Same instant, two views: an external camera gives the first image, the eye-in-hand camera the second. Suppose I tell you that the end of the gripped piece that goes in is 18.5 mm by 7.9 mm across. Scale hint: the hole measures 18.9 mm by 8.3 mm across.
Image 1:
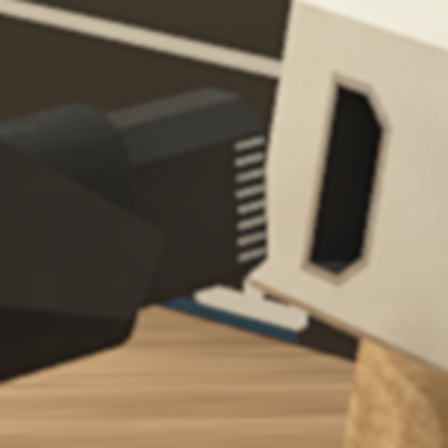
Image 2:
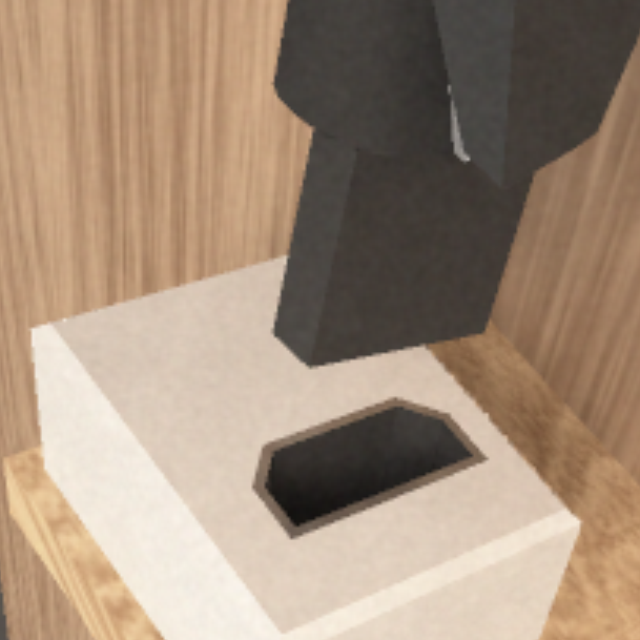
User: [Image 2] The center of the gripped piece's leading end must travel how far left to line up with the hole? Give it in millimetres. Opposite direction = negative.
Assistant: -1.1
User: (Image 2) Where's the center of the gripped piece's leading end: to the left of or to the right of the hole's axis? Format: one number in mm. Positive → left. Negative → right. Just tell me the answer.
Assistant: 1.1
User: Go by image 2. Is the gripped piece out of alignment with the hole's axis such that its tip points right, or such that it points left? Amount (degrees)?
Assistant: left, 4 deg
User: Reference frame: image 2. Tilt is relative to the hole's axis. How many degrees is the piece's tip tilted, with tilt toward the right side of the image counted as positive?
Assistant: -4°
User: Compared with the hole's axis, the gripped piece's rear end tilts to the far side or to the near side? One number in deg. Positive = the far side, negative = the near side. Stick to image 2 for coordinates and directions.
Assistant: 12
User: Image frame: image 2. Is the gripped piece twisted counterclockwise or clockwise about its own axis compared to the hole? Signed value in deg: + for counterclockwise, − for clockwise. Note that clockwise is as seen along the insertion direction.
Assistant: 3
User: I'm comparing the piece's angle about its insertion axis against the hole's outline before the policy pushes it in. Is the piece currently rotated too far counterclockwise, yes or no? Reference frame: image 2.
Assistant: Yes.
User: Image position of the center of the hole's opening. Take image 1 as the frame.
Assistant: [347, 183]
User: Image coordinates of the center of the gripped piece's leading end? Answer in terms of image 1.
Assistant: [240, 185]
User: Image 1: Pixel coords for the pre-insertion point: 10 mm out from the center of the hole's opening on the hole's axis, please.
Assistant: [268, 183]
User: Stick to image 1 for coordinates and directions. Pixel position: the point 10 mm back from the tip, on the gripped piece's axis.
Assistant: [162, 207]
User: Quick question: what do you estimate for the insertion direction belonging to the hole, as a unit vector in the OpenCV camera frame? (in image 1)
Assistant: [0.88, 0.02, 0.48]
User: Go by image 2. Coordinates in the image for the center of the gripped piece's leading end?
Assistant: [370, 325]
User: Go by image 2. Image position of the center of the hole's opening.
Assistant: [362, 459]
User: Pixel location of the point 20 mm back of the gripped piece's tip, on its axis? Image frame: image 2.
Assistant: [430, 86]
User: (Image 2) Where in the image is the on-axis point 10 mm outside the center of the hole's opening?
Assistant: [375, 377]
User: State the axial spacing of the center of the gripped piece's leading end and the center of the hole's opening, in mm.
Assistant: 14.6 mm
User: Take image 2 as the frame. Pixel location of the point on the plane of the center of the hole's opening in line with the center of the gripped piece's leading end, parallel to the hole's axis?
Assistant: [351, 447]
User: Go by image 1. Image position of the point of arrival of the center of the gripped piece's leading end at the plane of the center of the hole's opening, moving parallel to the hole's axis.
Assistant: [357, 186]
